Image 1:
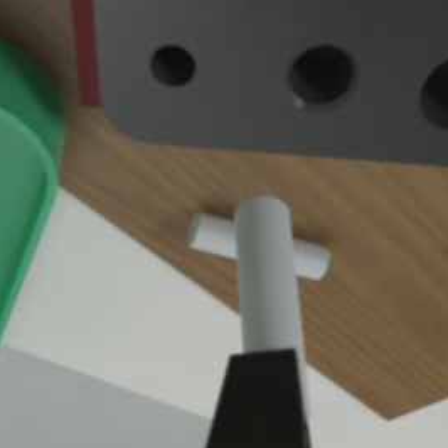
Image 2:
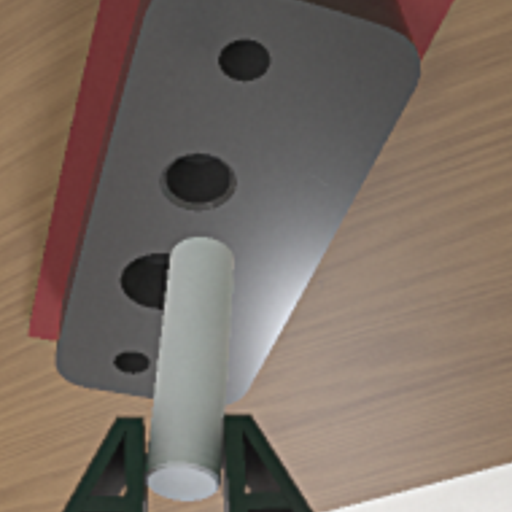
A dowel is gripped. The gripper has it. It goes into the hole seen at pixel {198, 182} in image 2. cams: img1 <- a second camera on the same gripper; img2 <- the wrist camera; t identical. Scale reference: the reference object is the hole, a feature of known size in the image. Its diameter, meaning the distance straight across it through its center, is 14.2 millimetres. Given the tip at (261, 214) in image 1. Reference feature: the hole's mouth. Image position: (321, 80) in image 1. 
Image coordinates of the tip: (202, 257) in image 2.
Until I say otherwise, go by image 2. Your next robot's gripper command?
Tilt the dowel's back end 4° right, pivoting on its tip. Shift the dowel 15 mm farther from the camera. Then guide it straight in.
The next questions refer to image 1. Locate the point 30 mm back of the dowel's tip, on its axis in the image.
(272, 343)
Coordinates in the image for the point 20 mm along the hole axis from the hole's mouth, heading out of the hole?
(328, 142)
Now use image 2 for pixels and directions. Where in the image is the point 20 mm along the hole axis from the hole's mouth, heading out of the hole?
(198, 245)
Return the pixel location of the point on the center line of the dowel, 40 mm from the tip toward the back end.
(185, 452)
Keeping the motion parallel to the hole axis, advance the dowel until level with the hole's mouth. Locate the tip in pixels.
(201, 128)
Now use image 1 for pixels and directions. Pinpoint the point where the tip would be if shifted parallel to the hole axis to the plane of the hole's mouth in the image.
(255, 87)
